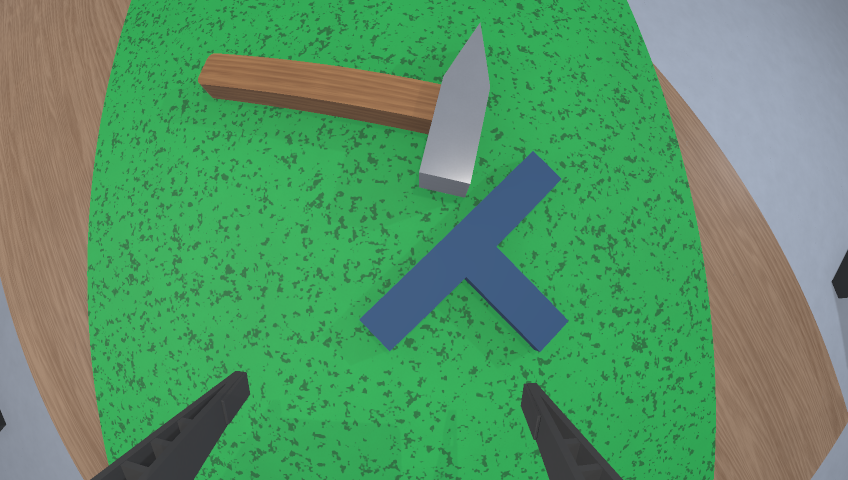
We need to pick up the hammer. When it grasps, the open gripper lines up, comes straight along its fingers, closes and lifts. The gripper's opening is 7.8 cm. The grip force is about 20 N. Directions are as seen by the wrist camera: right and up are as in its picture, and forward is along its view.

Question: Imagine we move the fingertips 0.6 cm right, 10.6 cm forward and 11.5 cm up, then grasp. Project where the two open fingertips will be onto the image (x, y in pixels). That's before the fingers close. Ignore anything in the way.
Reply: (342, 103) and (486, 105)

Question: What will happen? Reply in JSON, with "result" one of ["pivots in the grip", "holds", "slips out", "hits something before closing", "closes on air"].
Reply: {"result": "hits something before closing"}

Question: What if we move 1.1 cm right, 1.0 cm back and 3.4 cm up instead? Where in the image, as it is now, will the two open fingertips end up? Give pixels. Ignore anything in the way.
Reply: (264, 271) and (579, 278)

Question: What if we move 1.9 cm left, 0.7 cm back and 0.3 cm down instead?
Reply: (185, 392) and (457, 416)
